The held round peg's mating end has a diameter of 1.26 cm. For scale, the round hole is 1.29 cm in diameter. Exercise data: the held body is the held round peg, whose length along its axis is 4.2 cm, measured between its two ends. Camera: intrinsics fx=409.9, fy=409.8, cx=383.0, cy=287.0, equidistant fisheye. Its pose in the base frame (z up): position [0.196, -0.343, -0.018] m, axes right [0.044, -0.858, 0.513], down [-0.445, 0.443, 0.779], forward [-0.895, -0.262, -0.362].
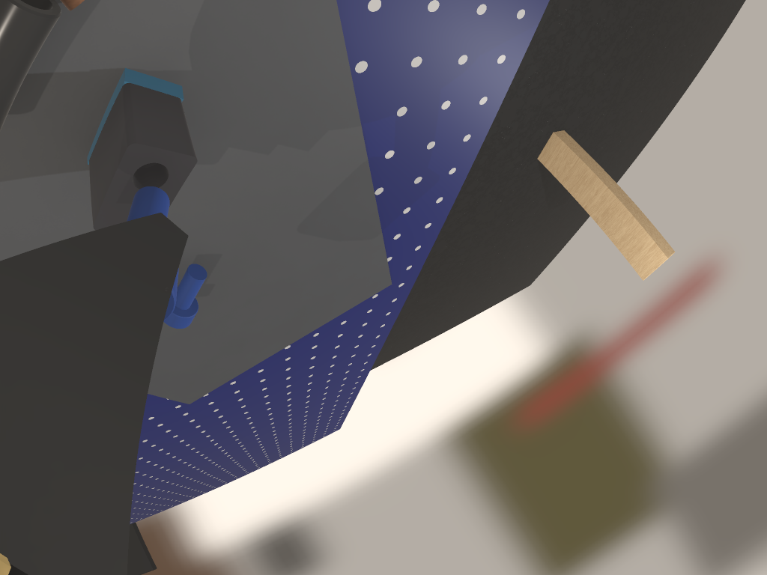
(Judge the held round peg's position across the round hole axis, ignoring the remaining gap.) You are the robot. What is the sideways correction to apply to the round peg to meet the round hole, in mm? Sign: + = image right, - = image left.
+1.3 mm
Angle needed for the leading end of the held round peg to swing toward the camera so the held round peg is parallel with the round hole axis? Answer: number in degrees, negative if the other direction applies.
14
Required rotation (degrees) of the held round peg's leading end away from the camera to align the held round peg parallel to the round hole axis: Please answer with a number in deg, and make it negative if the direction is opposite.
-14
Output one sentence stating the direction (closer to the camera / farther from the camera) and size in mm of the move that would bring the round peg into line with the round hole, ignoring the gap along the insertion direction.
Move it 1.8 mm closer to the camera.
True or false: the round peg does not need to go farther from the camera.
True
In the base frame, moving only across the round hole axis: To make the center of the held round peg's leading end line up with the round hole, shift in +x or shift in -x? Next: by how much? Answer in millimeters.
+x, 1.3 mm
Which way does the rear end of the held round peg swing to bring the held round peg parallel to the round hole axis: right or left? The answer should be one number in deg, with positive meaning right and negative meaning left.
16
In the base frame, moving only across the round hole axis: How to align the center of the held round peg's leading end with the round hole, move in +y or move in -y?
-y
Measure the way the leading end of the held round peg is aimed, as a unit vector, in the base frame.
[-0.23, -0.26, -0.94]
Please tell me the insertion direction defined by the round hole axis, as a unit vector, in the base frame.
[0.06, -0.06, -1.00]
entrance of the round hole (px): (150, 177)
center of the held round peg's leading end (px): (151, 202)
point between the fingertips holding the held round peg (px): (143, 270)
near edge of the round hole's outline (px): (148, 163)
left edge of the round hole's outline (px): (132, 181)
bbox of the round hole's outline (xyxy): [132, 163, 168, 190]
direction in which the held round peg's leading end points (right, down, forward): [-0.26, -0.74, 0.61]
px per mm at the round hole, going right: 2.9
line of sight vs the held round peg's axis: 38 deg
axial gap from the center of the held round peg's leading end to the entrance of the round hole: 9.7 mm
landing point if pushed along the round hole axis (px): (147, 181)
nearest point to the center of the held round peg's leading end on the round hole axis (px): (154, 197)
